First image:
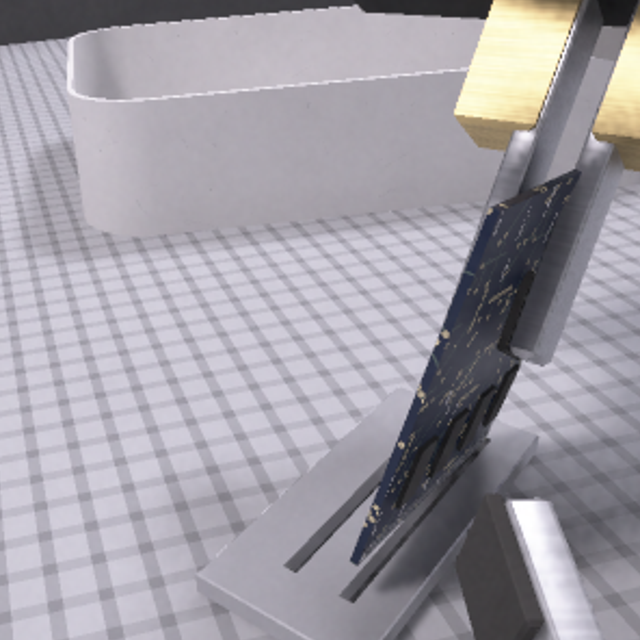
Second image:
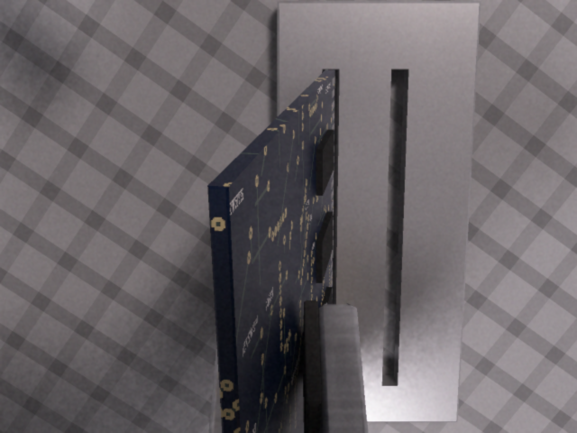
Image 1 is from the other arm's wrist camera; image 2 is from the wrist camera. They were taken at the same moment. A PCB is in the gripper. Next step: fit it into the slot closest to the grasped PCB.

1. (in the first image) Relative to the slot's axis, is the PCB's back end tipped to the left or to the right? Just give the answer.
right
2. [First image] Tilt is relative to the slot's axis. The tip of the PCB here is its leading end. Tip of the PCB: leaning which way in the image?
Left
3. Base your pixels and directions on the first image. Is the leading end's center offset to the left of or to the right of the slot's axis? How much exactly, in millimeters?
0 mm
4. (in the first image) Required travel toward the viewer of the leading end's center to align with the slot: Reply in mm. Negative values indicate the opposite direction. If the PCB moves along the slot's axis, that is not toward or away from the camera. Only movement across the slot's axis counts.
-1
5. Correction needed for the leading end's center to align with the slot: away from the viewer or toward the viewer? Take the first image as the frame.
away
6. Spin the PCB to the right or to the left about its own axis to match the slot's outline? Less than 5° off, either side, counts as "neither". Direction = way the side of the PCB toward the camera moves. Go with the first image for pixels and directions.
neither
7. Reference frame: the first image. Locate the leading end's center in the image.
[425, 494]
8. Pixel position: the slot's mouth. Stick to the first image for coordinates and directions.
[423, 509]
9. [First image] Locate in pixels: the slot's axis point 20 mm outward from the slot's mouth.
[433, 434]
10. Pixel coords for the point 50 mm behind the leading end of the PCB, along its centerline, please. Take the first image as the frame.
[518, 281]
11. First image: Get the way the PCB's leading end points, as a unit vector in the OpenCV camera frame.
[-0.17, 0.82, 0.54]
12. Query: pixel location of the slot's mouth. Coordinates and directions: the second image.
[328, 235]
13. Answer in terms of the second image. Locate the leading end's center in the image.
[328, 237]
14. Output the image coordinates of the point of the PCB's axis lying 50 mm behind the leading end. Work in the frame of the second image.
[277, 394]
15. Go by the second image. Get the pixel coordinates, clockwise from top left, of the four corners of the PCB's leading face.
[325, 75], [334, 75], [331, 373], [323, 373]
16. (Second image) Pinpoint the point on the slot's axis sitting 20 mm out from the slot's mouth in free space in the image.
[336, 261]
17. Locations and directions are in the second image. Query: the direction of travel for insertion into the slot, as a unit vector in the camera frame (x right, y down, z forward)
[0.00, -0.19, 0.98]
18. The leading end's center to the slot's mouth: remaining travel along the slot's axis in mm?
5 mm
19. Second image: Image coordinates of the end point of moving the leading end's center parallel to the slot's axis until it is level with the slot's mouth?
[327, 231]
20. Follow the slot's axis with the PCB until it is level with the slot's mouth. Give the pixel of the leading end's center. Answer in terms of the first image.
[422, 511]
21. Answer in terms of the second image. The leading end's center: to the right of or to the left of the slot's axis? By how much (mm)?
0 mm
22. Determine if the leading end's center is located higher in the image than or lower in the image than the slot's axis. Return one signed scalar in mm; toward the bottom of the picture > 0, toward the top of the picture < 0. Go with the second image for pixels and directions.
-1
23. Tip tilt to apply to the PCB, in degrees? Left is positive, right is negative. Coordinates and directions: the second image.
+10°
